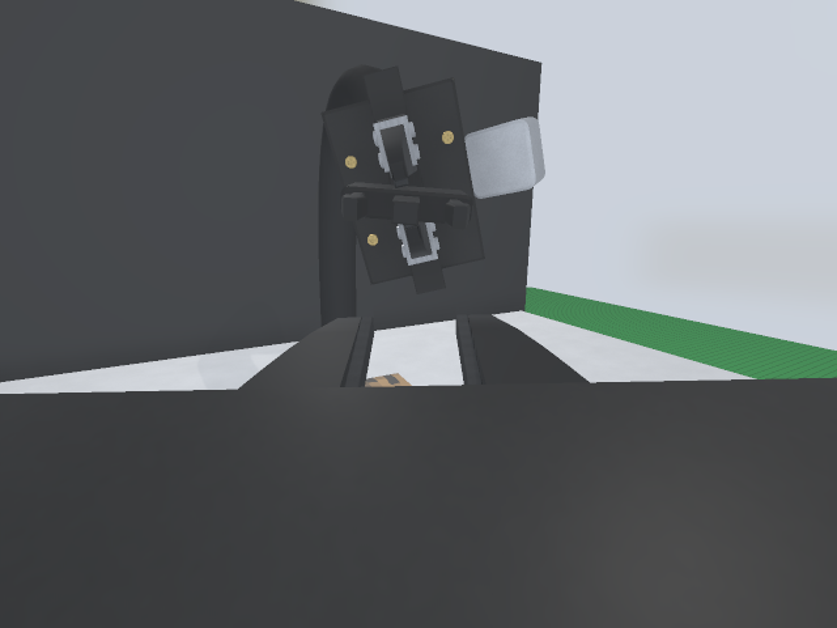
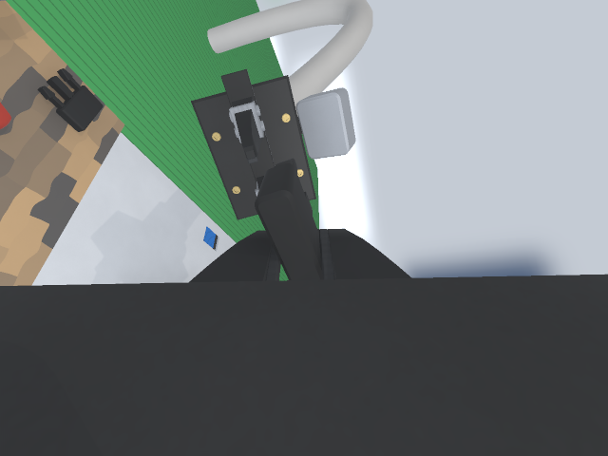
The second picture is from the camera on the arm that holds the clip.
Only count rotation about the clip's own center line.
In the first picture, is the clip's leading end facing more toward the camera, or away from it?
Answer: toward
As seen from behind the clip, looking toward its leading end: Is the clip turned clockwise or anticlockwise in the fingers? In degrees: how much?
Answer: anticlockwise, 17 deg
